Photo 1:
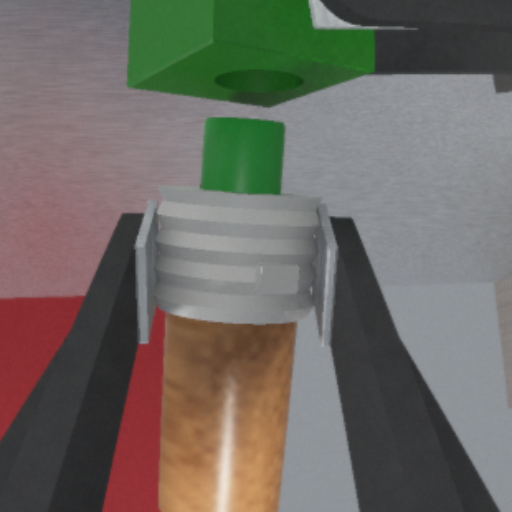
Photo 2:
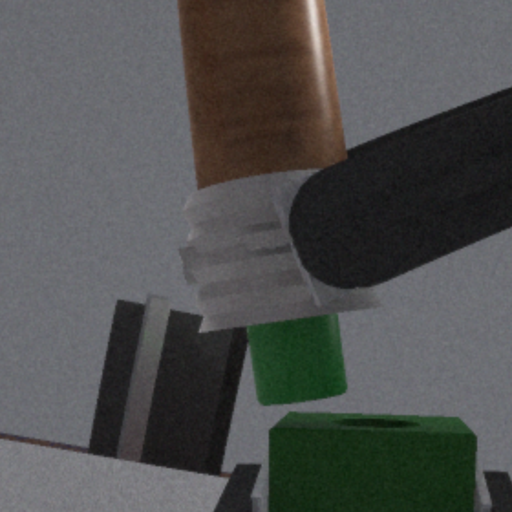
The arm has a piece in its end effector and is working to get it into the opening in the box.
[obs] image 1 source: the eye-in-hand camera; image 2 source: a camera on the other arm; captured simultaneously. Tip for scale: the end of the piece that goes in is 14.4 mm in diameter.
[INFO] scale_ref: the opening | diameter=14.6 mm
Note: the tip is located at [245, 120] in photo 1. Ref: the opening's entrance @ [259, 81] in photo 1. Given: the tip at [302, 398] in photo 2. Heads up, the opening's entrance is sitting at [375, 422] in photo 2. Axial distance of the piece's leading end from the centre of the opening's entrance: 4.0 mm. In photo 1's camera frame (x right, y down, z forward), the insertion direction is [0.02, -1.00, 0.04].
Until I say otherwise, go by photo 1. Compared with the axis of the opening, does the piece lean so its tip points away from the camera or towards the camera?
towards
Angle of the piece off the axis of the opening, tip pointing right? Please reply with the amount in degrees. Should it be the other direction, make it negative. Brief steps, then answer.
Tip at [245, 120]
50 mm back along its center line: [226, 396]
If it were straight, that would be at [240, 405]
The difference has a component of 14.7 px left
At about 5.6 px/mm, that's 14.7 / 5.6 = 2.6 mm
Its rear end leans asin(2.6 / 50) = 3° that way, so its tip points right
So: +3
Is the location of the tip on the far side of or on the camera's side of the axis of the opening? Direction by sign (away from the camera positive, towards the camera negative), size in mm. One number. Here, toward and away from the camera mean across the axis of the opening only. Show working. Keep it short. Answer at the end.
Photo 1: tip at [245, 120], opening at [259, 81]
Photo 2: tip at [302, 398], opening at [375, 422]
Let g be the gap along the axis, d the offset away from photo 1's camera, and s the offset to the right in photo 1
s ≈ -2.2 mm
In photo 1 it looks 7.0 mm out along the axis: 0.97 g + 0.25 d = 7.0
In photo 2 it looks -11.6 mm across the axis (right is positive): -0.86 d + 0.51 s = -11.6
Solving: g = 4.1 mm, d = 12.2 mm
So: +12.2
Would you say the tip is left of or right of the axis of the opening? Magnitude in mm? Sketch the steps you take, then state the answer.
Tip at [245, 120], opening at [259, 81]
Gap along the axis ≈ 4.0 mm
Pushed straight in, it lands at [245, 98]
Its miss has a component of 13.0 px left
Scale that way ≈ 5.87 px/mm
Offset = 13.0 / 5.87 = 2.2 mm
So: left, 2.2 mm
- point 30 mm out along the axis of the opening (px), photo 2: [381, 237]
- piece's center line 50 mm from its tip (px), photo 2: [261, 87]
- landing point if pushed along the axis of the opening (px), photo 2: [302, 423]
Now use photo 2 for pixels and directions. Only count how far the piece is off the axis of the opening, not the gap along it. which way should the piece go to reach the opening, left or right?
right
